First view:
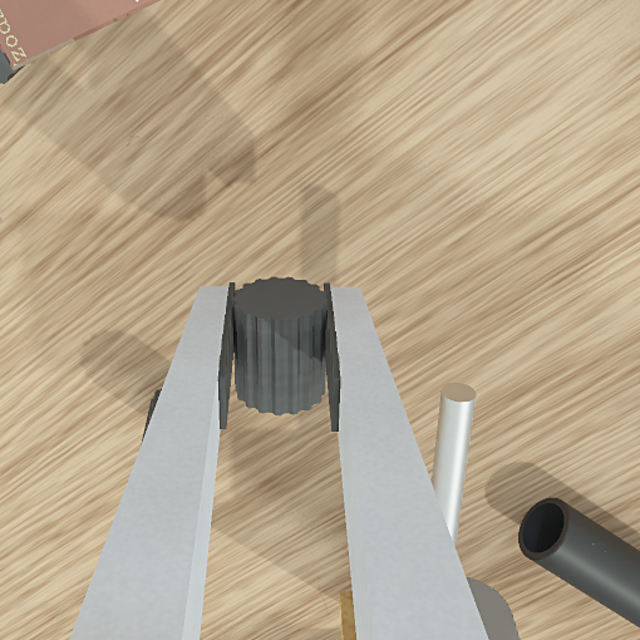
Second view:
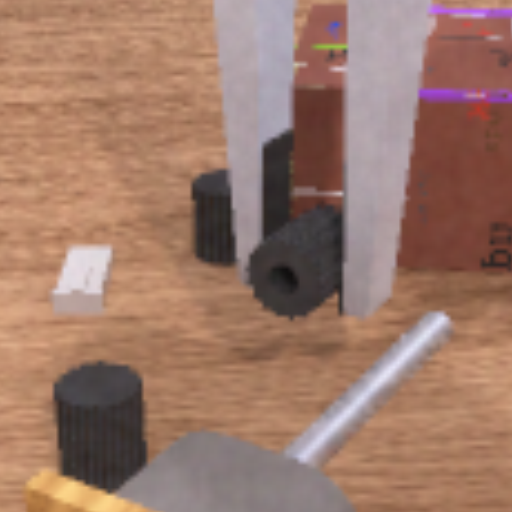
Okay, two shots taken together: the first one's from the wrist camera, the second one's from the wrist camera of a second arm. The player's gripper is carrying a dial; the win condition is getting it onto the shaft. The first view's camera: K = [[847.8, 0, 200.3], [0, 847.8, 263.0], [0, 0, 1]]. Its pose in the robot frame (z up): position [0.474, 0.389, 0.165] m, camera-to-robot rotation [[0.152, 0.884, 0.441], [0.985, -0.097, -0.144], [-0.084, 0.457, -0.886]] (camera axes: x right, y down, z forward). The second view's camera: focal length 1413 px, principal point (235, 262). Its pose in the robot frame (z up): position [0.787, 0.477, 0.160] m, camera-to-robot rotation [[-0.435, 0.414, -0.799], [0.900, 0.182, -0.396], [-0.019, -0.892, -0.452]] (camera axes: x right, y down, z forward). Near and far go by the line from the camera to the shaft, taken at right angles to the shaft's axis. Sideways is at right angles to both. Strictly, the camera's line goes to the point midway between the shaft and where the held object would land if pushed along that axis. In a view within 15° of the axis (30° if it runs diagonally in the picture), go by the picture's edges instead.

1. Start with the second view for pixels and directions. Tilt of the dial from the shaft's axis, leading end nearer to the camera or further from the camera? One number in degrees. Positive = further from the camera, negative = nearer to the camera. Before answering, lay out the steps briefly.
Leading end at (283, 279)
10 mm back along its center line: (308, 260)
If it were straight, that would be at (308, 259)
The difference has a component of 1.3 px further from the camera
At about 3.93 px/mm, that's 1.3 / 3.93 = 0.3 mm
Its rear end leans asin(0.3 / 10) = 2° that way, so its leading end points nearer to the camera
Final answer: -2
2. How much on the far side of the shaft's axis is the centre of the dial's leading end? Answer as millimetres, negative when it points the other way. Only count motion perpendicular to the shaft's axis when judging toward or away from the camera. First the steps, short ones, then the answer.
The second view: leading end at (283, 279), shaft at (437, 326)
The first view: leading end at (280, 389), shaft at (458, 392)
Let g be the gap along the axis, d the offset away from the second view's camera, and s the offset downward in the second view
s ≈ -25.5 mm
In the second view it looks -14.5 mm out along the axis: 0.6 g - 0.8 d - 0.07 s = -14.5
In the first view it looks -4.6 mm out along the axis: 0.82 g + 0.33 d + 0.46 s = -4.6
Solving: g = 0.4 mm, d = 20.6 mm
Final answer: +20.6
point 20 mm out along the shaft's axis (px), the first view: (470, 297)
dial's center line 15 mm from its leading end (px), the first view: (279, 318)
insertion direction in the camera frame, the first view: [0.04, 0.89, 0.45]
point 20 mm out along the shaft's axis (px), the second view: (482, 282)
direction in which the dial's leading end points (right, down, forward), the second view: [-0.53, 0.36, -0.77]
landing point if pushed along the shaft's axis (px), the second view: (281, 280)
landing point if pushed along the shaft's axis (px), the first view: (280, 391)
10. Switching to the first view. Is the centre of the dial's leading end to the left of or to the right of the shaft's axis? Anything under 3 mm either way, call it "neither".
left
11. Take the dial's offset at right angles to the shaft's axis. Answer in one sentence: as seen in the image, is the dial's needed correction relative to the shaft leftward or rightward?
Its needed correction is rightward.
